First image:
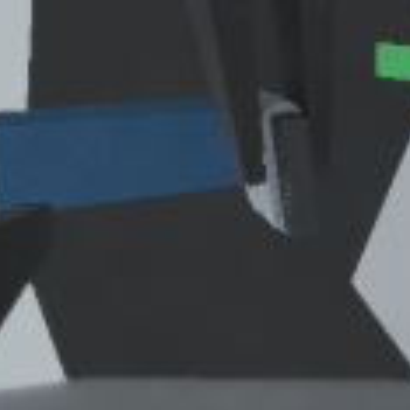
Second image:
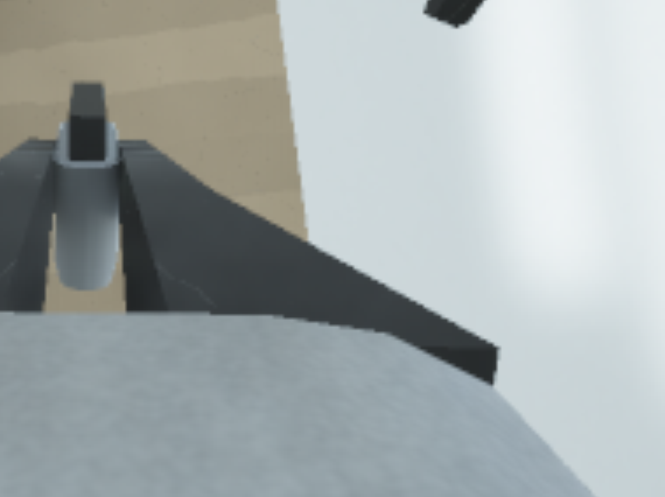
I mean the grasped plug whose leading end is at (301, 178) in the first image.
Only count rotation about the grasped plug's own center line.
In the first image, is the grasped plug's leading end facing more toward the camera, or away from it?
Toward
